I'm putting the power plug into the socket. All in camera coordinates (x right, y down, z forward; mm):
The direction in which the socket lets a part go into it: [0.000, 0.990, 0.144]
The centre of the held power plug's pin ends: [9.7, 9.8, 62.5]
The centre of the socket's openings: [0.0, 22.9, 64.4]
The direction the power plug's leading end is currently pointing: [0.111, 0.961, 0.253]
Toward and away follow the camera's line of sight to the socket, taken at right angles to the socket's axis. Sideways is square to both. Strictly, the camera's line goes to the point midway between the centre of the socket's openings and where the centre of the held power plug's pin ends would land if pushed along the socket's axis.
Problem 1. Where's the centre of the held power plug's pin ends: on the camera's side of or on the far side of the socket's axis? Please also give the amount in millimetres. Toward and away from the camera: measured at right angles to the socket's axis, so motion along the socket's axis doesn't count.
0.8 mm to the far side
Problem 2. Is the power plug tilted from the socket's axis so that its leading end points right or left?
right
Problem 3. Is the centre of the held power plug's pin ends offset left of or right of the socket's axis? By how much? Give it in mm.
9.6 mm right
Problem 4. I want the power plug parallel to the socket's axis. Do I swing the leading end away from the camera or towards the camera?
towards
